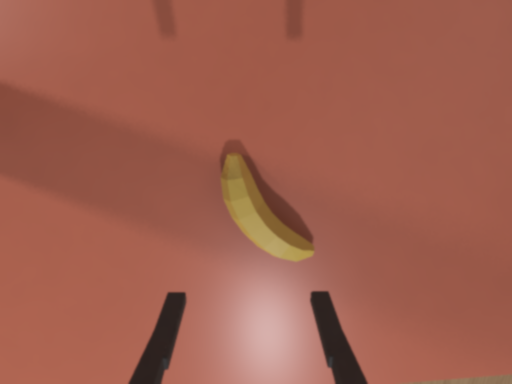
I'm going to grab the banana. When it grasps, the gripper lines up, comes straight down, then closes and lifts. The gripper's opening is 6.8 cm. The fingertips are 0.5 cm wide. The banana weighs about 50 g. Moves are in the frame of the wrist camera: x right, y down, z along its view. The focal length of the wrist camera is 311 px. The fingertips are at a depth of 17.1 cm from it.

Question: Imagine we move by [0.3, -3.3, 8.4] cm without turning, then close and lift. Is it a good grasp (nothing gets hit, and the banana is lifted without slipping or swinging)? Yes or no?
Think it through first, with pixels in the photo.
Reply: Open fingertips: [213, 221] and [296, 221]
Their height above the table: 1.8 cm
Way in: clear.
The fingers overlap it by 0.8 cm from their tips.
They meet a corner or a slope.
That's too steep for friction to hold.
Answer: No

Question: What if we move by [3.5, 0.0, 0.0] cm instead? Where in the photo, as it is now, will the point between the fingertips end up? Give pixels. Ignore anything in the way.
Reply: [311, 296]

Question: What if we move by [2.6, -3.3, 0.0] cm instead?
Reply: [295, 236]

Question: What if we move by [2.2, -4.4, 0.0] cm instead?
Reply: [288, 216]

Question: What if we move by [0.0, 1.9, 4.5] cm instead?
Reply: [250, 301]

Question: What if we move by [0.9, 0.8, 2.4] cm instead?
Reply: [264, 296]

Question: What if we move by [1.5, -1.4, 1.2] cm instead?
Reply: [274, 265]

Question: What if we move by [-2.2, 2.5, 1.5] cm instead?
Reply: [212, 329]

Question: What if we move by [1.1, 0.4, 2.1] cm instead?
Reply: [266, 290]
